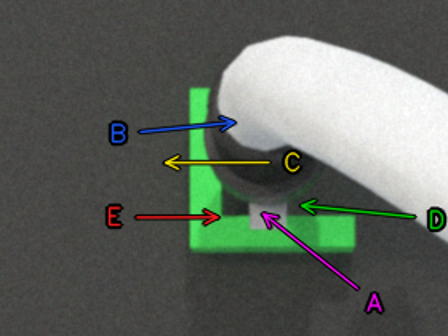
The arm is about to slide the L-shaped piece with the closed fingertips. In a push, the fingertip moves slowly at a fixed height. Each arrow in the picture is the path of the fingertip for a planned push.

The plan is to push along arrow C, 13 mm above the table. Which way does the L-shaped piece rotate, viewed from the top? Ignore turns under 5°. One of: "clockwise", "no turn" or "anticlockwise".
anticlockwise
